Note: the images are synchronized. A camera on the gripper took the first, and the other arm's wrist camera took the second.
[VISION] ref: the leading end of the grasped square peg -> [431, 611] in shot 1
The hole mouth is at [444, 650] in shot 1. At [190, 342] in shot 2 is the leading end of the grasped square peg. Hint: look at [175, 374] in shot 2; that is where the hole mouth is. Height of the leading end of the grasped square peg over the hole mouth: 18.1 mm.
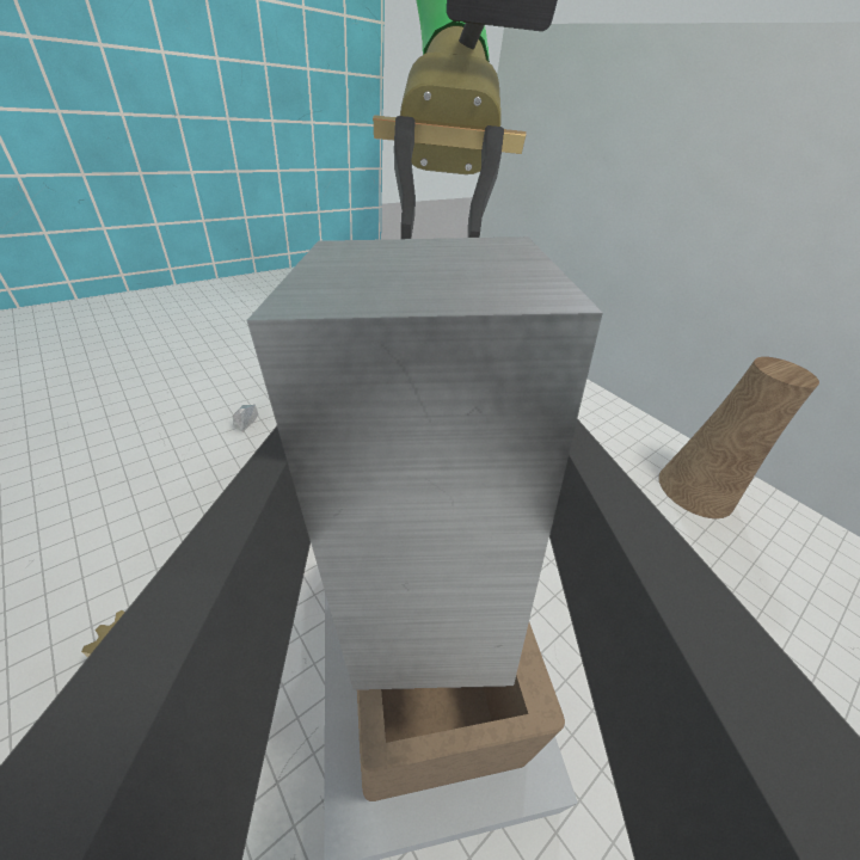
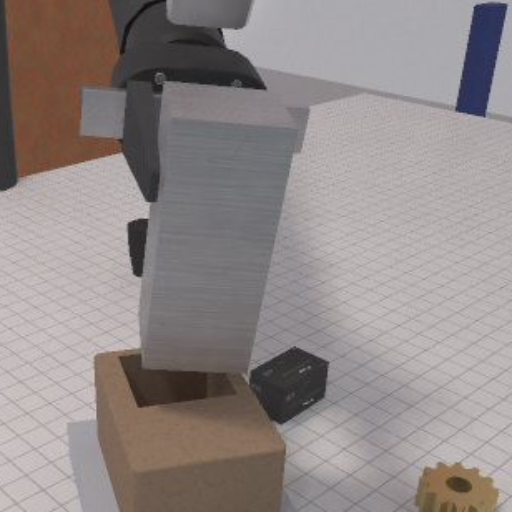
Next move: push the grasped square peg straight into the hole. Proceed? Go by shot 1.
No. Swing the grasped square peg's upper end 7° right and 2° towards the camera, pivoting on its tip. Roll it 10° counterclockwise, as seen from its upper end. Move the grasped square peg 6.5 mm right and 2.3 mm towards the camera. Then push it straight in.
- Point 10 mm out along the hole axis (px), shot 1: [447, 637]
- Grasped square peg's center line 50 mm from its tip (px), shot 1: [429, 493]
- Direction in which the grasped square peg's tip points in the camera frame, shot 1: [0.01, 0.81, 0.59]
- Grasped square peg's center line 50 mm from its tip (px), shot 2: [207, 233]
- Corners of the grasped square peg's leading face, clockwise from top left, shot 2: [138, 313], [232, 318], [247, 374], [142, 368]
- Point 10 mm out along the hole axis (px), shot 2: [175, 354]
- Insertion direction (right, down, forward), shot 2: [0.00, 0.86, 0.51]
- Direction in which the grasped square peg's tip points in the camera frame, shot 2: [-0.11, 0.82, 0.56]
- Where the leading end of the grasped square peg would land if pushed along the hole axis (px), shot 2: [189, 378]
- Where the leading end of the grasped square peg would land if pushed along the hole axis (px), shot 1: [426, 637]
